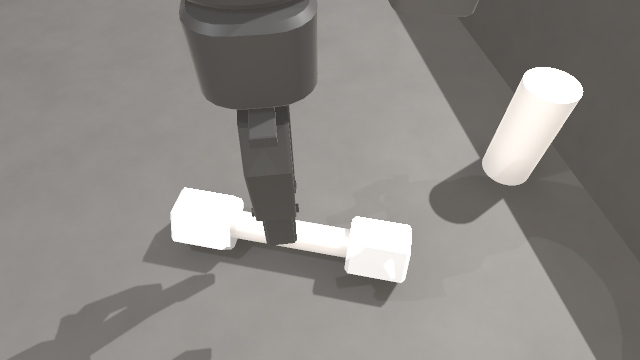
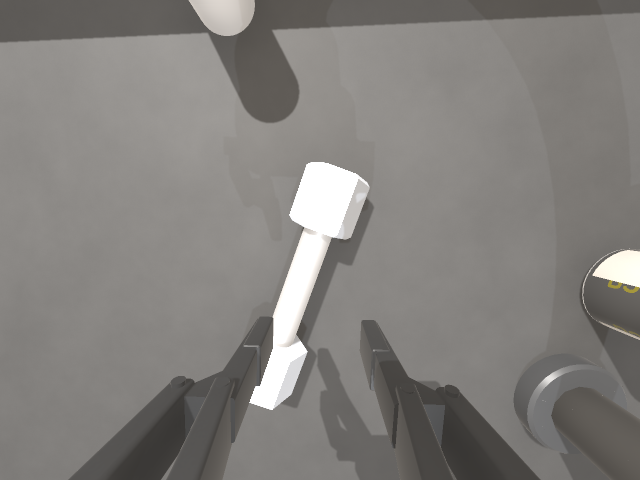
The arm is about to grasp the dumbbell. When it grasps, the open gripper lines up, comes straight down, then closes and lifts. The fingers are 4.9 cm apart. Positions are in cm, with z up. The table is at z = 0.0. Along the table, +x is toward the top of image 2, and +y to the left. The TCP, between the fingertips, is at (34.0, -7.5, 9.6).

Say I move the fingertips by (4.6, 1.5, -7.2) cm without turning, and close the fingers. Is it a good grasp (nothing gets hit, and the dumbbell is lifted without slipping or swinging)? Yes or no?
No
